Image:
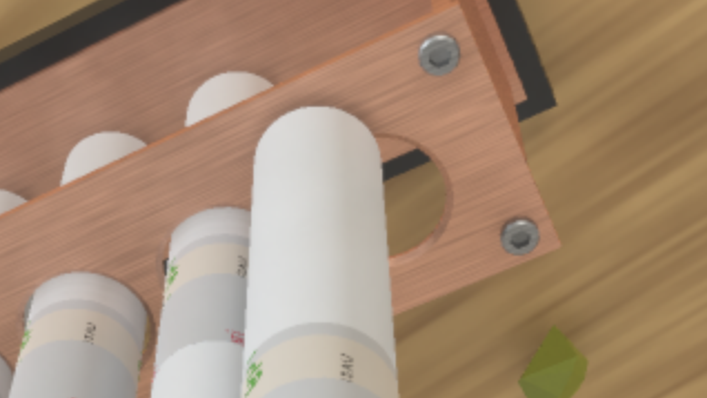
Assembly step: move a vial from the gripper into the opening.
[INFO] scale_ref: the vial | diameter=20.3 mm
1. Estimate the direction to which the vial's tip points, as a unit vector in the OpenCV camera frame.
[0.00, -0.68, 0.73]
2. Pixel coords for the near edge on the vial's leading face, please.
(314, 109)
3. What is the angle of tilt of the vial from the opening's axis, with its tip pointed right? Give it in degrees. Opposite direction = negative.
0
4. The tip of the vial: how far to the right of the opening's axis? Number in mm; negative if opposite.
-9.6
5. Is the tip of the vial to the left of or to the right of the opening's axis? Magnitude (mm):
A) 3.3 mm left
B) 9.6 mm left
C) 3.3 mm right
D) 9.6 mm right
B
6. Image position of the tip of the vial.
(317, 163)
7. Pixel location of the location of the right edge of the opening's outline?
(446, 199)
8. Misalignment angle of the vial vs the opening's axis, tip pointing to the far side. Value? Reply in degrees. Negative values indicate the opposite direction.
0
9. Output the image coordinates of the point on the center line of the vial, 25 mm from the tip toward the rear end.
(318, 244)
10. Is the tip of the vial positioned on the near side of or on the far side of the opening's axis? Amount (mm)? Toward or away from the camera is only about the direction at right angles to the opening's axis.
8.1 mm to the near side
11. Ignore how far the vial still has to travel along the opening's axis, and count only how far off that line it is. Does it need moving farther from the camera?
Yes.
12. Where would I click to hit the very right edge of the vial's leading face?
(374, 160)
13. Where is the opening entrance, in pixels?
(378, 203)
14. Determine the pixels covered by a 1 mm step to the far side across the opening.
5.5
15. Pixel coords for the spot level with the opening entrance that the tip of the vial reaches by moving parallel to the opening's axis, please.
(317, 160)
